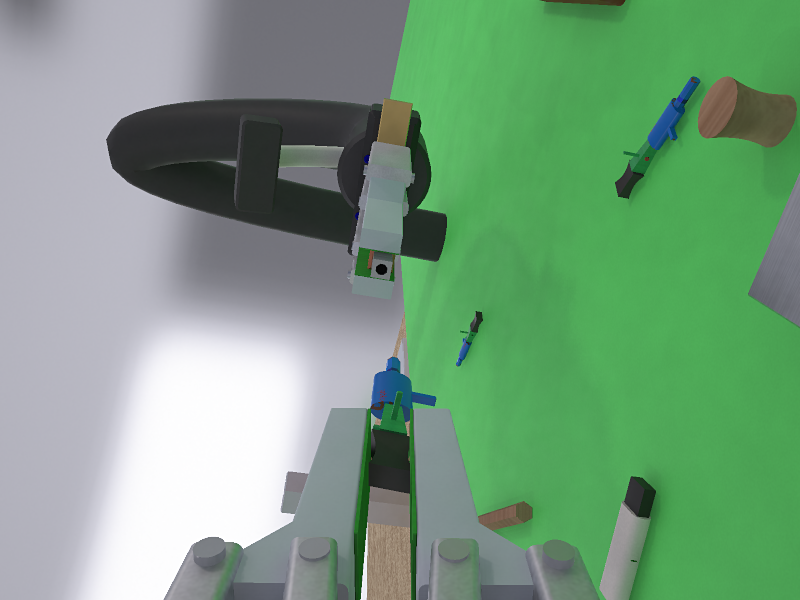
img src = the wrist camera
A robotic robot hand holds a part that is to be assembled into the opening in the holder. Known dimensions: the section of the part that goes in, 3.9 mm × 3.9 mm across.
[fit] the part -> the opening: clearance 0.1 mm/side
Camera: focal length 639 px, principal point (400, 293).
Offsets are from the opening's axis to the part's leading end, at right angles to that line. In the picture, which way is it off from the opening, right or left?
right
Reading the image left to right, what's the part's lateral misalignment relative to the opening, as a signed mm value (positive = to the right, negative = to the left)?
+4.4 mm
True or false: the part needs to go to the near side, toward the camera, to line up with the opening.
True
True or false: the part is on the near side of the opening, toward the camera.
False
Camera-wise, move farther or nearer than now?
Nearer
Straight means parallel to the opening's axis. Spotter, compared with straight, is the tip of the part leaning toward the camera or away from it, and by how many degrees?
Away from the camera, 2.6°
